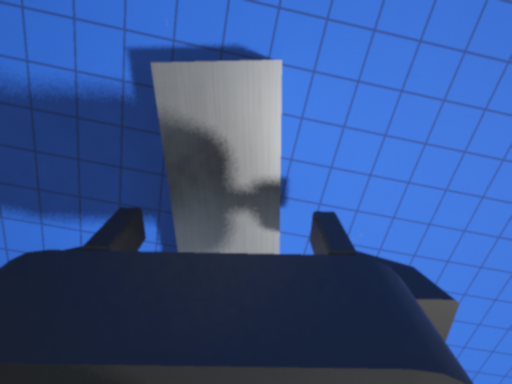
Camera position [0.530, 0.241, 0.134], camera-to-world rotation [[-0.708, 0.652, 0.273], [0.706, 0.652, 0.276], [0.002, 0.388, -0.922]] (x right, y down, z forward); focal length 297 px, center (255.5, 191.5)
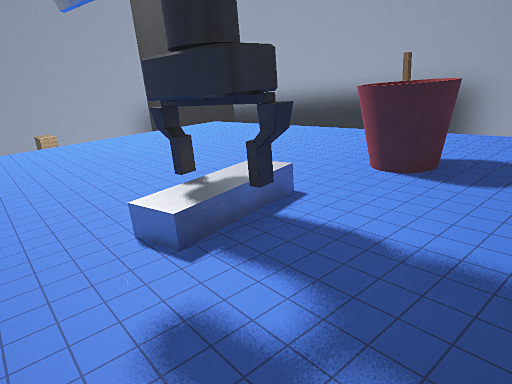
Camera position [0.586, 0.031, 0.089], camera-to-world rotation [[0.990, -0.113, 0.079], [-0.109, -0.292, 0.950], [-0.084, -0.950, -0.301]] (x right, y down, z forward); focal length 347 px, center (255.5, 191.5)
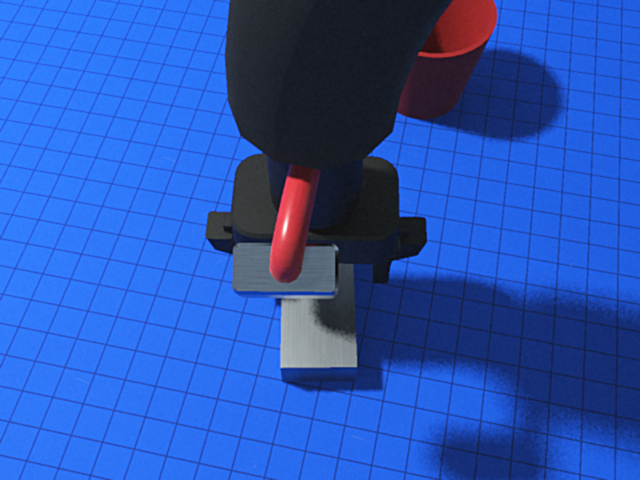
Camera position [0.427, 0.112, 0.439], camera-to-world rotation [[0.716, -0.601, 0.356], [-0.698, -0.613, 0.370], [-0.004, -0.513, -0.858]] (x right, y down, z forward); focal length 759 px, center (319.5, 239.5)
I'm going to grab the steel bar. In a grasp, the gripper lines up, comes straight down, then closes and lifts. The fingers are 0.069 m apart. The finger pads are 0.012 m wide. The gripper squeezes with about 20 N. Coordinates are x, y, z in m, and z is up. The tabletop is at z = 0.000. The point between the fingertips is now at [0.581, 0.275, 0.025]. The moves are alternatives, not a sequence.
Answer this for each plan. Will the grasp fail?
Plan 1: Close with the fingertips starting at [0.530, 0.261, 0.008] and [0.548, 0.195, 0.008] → Yes
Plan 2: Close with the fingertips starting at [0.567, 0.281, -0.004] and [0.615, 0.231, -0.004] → Yes
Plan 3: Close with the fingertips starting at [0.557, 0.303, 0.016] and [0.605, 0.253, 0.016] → No
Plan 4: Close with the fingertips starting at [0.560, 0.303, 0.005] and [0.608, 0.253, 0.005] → No
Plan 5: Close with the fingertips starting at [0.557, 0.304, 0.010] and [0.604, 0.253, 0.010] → No
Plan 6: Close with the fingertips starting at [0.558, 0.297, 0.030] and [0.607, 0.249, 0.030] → Yes
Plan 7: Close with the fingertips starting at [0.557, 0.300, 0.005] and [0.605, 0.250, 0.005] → No
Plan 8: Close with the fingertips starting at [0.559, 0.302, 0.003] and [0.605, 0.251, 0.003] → No
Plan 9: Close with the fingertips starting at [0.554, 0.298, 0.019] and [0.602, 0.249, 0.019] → No
